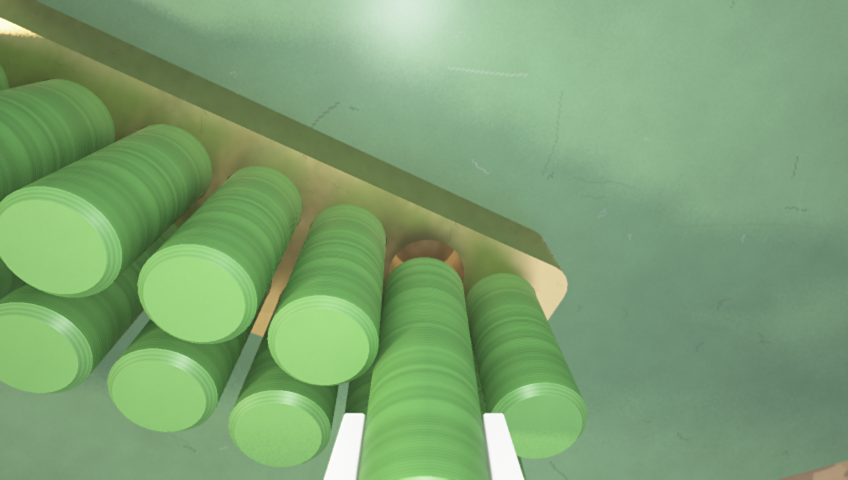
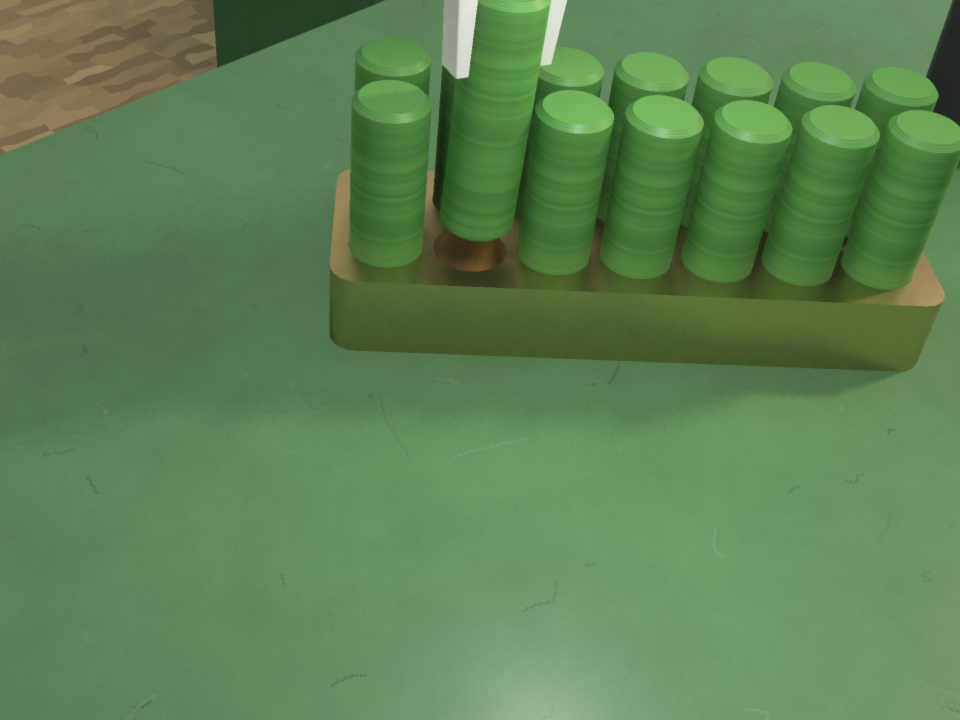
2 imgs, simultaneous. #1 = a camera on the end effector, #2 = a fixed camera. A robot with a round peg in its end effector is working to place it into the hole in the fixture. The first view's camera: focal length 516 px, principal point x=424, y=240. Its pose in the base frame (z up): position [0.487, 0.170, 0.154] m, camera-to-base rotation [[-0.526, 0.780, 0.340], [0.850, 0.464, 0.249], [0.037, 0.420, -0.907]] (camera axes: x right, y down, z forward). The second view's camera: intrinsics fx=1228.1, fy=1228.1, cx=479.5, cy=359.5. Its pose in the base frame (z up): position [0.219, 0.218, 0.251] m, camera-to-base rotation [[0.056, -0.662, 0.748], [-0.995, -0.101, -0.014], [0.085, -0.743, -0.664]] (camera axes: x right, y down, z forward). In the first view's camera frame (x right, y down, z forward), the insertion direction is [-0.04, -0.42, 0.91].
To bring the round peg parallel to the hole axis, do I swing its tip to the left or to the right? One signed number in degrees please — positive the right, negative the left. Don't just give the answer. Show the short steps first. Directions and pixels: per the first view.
Tip at x=424, y=289
50 mm back along its center line: x=424, y=400
If it were straight, that would be at x=432, y=402
The difference has a component of 7.9 px to the left
At about 4.46 px/mm, that's 7.9 / 4.46 = 1.8 mm
Its rear end leans asin(1.8 / 50) = 2° that way, so its tip points to the right
Answer: -2
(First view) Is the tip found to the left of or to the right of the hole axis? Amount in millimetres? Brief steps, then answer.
Tip at x=424, y=289, hole at x=426, y=274
Gap along the axis ≈ 10.2 mm
Pushed straight in, it lands at x=422, y=274
Its miss has a component of 3.9 px to the left
Scale that way ≈ 3.03 px/mm
Offset = 3.9 / 3.03 = 1.3 mm
Answer: 1.3 mm left
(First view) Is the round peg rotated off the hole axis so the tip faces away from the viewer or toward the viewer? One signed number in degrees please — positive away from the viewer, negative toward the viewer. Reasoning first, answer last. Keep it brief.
If it were straight, the round peg would be seen about 30° from end-on
It's seen about 30° from end-on
Its rear end leans 30 - 30 = 0°
Answer: 0
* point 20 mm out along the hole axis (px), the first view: x=429, y=306
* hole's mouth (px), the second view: x=469, y=248
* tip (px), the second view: x=475, y=223
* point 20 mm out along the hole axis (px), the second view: x=474, y=199
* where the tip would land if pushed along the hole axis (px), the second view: x=473, y=247
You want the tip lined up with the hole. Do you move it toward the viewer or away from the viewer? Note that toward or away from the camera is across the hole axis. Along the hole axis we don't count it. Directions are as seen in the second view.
toward
